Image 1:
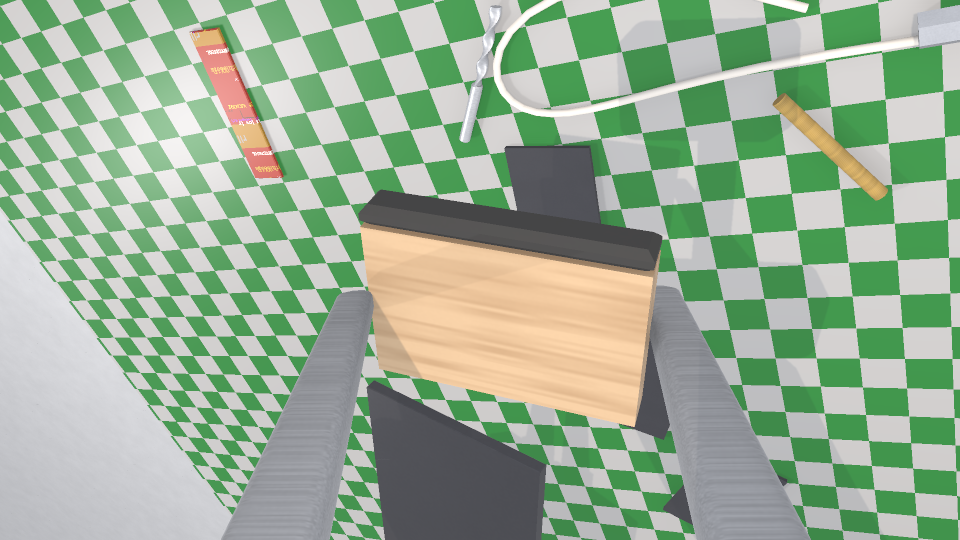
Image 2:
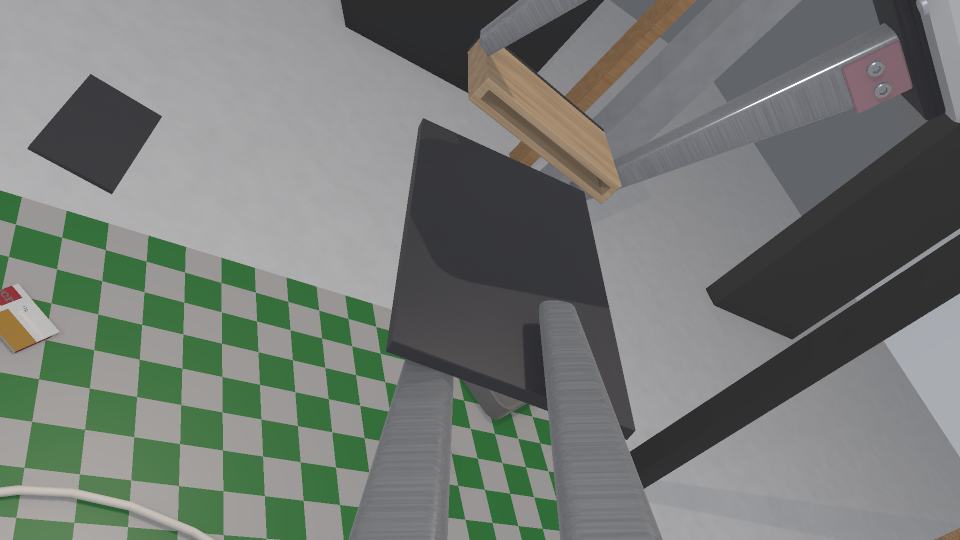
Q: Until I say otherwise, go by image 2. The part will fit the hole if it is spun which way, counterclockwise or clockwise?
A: clockwise
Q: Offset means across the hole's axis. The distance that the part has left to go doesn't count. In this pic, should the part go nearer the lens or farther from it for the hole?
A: Farther
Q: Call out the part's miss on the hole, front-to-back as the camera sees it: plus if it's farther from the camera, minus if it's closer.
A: -8.8 mm
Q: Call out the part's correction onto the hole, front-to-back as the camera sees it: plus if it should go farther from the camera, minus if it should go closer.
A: +8.8 mm
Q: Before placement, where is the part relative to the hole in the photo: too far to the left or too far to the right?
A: It's too far to the left.
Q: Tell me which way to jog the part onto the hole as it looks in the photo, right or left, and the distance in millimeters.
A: Right, 13.1 millimeters
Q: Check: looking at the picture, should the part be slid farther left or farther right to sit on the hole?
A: Farther right
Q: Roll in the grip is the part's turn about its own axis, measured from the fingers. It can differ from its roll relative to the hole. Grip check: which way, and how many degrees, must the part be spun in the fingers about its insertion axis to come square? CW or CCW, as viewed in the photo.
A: CCW 29°
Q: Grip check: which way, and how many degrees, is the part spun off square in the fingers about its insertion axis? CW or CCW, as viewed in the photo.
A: CW 29°
